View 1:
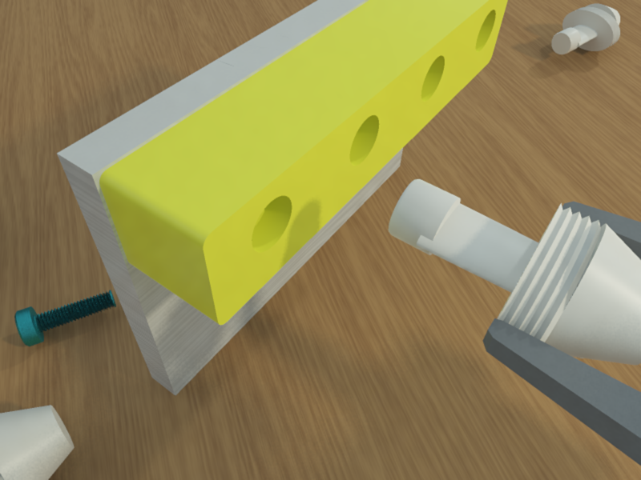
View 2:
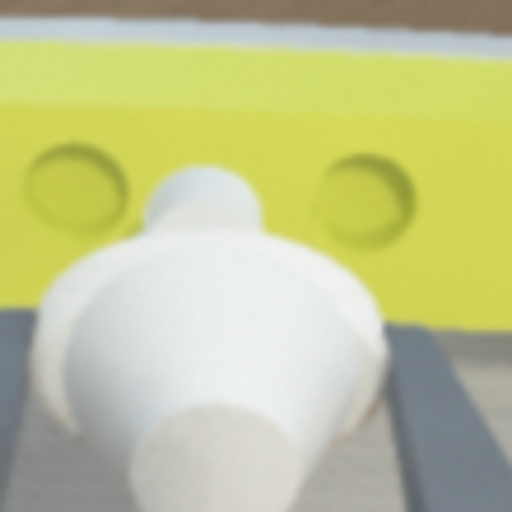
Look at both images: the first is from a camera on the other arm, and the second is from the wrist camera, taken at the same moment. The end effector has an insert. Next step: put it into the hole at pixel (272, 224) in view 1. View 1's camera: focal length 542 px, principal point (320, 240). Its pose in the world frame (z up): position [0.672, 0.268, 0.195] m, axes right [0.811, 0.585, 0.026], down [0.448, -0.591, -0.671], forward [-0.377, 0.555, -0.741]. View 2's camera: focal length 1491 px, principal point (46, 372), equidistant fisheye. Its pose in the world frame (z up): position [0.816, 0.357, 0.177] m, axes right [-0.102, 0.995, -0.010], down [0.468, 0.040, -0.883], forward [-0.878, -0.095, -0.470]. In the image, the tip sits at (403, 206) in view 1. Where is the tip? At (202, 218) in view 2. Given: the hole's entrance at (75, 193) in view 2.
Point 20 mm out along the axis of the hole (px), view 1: (338, 261)
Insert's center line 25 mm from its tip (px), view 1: (499, 254)
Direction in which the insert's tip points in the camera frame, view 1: [-0.83, -0.46, 0.33]
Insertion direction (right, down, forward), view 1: [-0.81, -0.45, 0.38]
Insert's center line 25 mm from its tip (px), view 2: (207, 308)
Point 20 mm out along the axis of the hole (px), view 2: (63, 245)
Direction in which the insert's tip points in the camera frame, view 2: [0.07, -0.51, 0.86]
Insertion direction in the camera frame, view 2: [0.10, -0.47, 0.88]
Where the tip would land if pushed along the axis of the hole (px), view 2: (203, 152)
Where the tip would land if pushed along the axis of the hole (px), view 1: (317, 164)

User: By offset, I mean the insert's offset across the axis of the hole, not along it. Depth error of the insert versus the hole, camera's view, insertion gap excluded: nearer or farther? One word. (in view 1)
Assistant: farther

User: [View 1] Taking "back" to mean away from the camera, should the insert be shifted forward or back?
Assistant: forward

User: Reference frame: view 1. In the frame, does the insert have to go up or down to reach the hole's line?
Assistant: It has to go down in the frame.

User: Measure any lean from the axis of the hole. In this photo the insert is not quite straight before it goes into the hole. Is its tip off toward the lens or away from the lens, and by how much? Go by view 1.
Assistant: Toward the lens, 3°

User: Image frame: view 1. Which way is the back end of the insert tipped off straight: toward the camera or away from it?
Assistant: The back end is tipped away from the camera.
